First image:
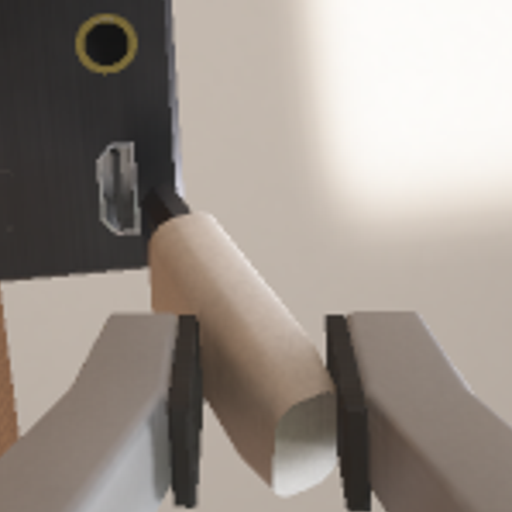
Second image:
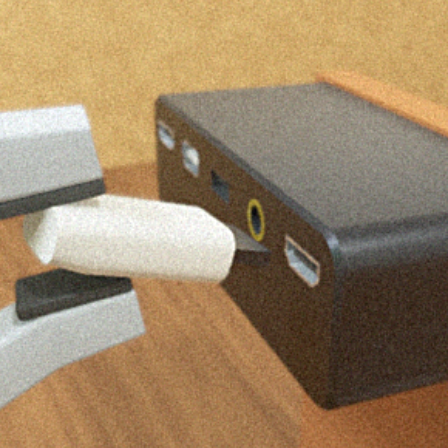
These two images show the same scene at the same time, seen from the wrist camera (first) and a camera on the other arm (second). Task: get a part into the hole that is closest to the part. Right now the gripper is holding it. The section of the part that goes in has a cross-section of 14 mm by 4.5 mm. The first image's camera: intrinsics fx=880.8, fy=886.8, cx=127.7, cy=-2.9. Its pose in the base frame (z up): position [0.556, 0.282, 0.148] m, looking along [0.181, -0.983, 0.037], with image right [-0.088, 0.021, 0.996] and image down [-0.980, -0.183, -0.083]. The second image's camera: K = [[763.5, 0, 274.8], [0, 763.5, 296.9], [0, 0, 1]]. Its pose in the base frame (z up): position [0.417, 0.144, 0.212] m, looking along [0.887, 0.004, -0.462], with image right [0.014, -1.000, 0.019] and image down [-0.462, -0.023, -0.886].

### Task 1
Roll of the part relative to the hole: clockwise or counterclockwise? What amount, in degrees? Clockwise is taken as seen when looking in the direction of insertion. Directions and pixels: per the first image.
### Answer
0°

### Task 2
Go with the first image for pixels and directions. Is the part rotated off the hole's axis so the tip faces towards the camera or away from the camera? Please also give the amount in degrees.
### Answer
Towards, 12°

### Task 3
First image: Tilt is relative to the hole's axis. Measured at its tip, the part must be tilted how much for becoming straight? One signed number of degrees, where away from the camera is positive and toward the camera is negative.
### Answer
+12°

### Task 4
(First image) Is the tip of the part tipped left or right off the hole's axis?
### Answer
Left

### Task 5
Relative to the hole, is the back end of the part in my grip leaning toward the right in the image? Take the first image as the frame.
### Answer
Yes

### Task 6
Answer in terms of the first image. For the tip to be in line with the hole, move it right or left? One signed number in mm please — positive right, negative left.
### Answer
-4.8

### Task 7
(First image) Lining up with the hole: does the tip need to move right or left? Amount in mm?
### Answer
Left, 4.8 mm

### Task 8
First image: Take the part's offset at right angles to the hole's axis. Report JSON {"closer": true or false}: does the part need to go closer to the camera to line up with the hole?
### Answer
{"closer": true}

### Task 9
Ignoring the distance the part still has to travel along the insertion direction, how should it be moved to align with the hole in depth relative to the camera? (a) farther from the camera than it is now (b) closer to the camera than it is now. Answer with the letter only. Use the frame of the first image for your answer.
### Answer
b
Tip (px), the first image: (155, 224)
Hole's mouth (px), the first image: (118, 189)
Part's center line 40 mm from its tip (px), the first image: (306, 444)
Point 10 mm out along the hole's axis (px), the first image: (121, 220)
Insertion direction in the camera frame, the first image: [-0.05, -0.23, 0.97]
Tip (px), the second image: (248, 249)
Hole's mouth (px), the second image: (301, 262)
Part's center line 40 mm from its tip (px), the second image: (40, 227)
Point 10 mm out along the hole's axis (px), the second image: (253, 270)
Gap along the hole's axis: 11.3 mm
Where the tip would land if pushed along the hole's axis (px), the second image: (303, 240)
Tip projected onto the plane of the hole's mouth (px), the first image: (149, 190)

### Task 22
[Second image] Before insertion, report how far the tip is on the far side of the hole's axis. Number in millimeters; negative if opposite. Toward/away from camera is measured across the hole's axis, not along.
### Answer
-2.7
